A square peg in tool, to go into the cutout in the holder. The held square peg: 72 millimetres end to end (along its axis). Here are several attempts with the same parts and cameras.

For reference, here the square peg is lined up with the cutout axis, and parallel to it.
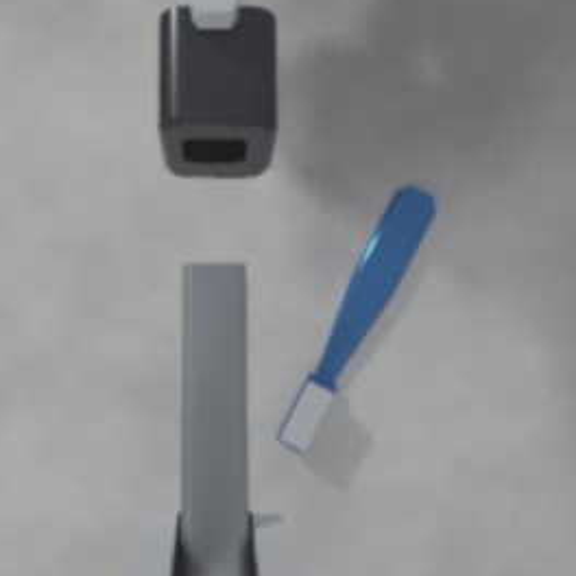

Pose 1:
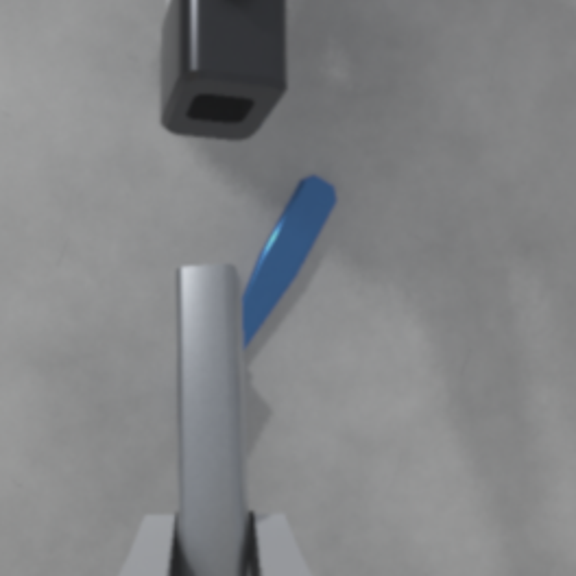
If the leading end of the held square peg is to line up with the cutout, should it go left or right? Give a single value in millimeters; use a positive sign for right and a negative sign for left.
1.9
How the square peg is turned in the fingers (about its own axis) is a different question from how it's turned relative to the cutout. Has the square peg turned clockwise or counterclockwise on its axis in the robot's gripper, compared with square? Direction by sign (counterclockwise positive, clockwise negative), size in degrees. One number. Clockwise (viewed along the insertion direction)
9
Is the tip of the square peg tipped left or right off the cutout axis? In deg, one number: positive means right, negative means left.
-1
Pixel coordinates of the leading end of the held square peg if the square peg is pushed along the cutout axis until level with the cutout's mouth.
(208,109)

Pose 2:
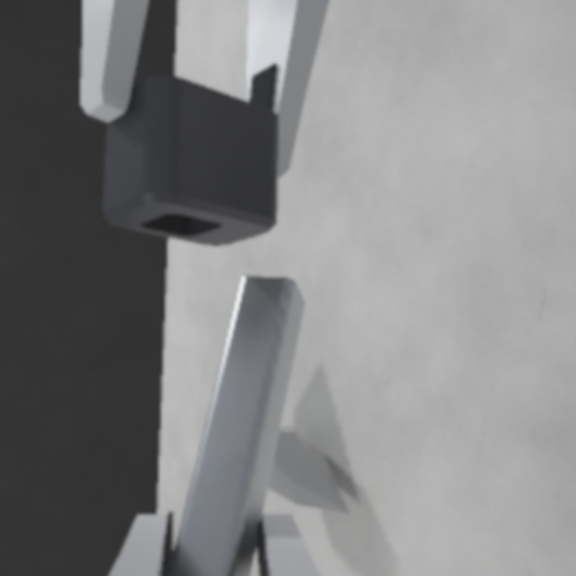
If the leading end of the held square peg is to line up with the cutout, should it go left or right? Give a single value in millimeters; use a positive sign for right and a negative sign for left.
-15.9
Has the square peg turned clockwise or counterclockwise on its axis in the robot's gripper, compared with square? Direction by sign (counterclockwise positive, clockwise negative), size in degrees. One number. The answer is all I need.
20
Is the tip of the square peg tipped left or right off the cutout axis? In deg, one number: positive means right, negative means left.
11
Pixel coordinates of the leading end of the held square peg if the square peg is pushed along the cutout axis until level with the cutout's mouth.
(274,249)

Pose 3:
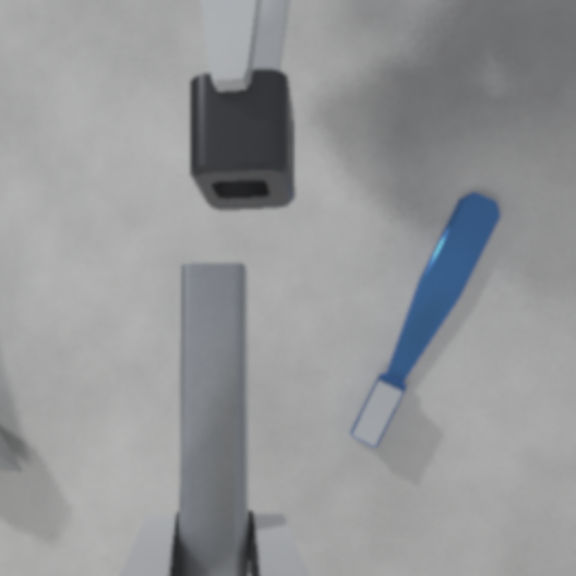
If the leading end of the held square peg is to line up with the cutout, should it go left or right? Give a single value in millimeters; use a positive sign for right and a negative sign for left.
4.7
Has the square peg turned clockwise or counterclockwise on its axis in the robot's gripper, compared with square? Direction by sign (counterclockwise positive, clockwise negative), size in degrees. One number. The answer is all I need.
6
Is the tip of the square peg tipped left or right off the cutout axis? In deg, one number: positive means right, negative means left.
0
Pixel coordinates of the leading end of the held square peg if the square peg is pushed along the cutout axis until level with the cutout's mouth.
(215,142)
